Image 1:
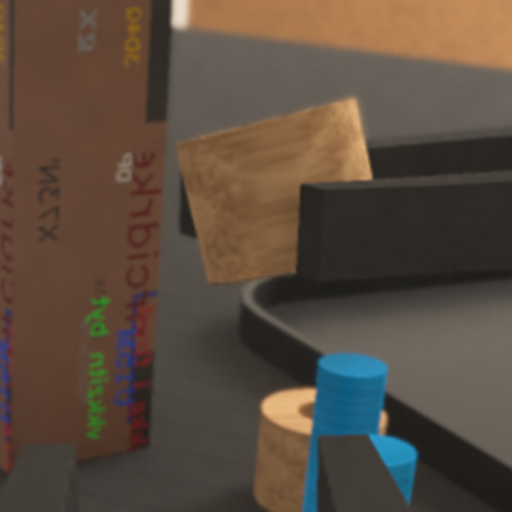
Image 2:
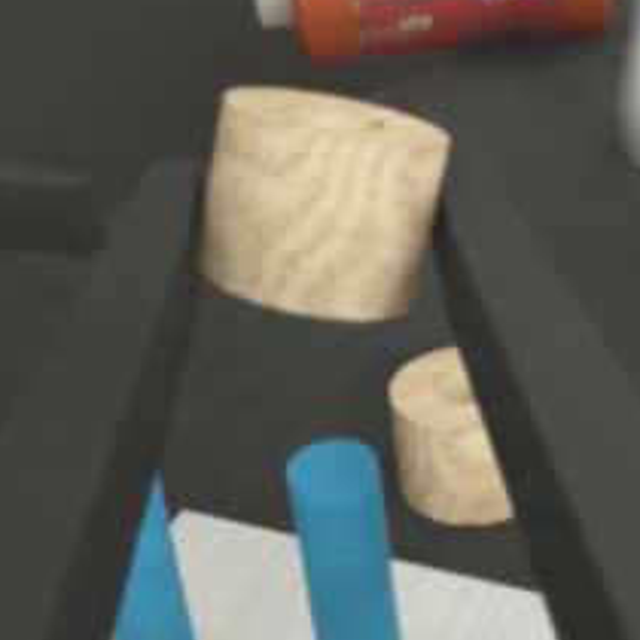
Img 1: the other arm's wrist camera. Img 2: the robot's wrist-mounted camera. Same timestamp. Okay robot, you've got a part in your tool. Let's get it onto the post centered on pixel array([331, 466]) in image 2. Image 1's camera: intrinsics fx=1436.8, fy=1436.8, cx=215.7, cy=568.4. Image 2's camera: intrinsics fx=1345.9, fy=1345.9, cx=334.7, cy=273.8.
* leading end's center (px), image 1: [296, 261]
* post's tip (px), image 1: [353, 364]
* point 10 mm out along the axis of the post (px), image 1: [361, 298]
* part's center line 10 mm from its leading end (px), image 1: [279, 187]
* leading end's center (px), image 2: [305, 281]
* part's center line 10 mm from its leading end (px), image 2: [322, 194]
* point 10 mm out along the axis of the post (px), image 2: [319, 388]
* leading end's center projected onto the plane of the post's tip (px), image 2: [323, 405]
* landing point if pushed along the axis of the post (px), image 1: [284, 376]

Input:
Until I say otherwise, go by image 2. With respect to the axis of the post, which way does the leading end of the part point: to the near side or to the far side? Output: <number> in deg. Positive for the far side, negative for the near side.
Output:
-9

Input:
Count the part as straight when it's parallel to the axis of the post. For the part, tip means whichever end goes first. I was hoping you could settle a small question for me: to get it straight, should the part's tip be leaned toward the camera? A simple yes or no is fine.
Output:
No

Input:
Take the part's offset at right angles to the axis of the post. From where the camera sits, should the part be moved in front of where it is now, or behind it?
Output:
in front

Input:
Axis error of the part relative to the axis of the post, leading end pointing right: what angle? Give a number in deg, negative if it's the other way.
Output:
-19

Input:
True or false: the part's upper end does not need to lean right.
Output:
true

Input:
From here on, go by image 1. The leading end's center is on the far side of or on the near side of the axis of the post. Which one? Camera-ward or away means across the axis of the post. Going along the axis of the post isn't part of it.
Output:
near side

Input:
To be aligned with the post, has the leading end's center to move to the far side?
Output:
yes
